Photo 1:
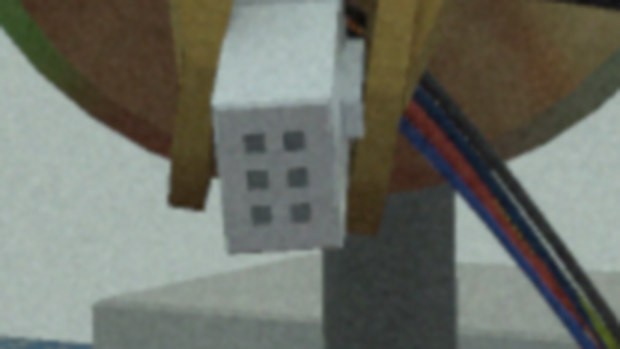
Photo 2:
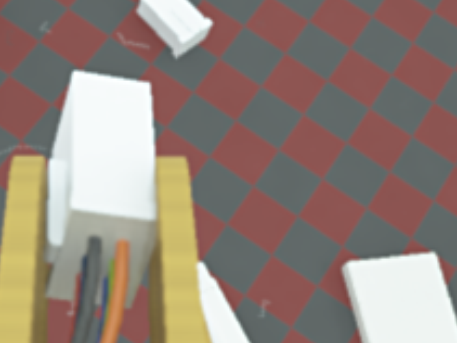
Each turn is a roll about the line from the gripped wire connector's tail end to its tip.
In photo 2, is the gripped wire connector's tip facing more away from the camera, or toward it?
Away

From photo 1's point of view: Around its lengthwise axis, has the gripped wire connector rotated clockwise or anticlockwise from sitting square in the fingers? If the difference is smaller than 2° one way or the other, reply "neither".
Anticlockwise

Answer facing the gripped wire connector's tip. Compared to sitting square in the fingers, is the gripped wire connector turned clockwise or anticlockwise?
Anticlockwise

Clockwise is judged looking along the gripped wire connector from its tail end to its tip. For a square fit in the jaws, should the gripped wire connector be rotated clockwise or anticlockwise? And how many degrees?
12.4° anticlockwise
